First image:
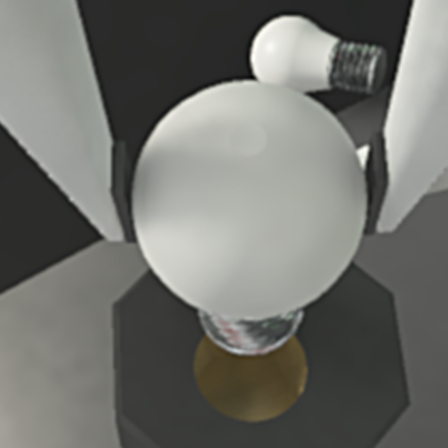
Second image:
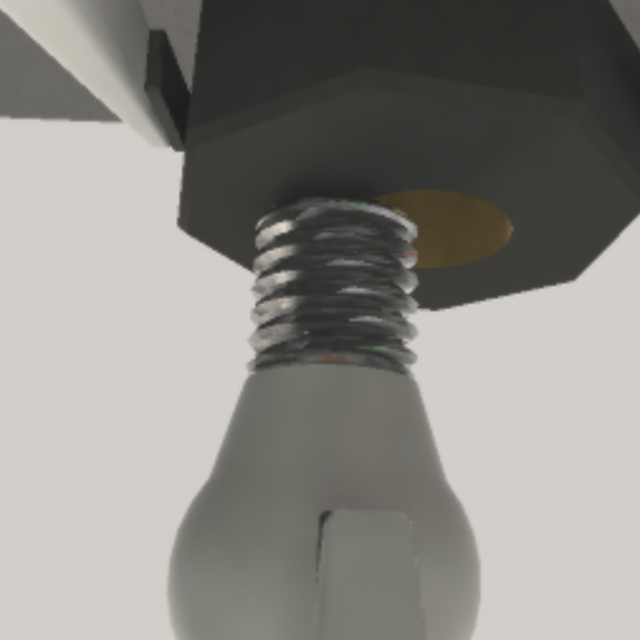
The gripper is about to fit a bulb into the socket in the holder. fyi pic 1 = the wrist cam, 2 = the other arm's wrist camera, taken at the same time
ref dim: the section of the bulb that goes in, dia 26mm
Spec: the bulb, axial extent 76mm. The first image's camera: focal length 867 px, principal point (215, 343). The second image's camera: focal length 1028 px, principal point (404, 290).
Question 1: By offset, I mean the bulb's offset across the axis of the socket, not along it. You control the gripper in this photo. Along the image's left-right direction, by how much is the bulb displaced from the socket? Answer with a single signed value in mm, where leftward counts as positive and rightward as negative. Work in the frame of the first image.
+3.5 mm

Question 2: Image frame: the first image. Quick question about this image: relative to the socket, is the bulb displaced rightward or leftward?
It's displaced leftward.

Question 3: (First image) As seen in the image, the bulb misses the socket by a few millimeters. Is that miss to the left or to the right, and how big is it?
To the left, 3.5 mm

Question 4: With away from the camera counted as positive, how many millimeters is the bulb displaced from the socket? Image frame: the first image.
14.6 mm

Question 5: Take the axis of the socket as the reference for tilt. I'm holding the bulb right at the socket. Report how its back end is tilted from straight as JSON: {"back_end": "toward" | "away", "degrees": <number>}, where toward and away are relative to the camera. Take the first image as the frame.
{"back_end": "toward", "degrees": 3}

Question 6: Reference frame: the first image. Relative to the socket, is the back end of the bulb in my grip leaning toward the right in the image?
No
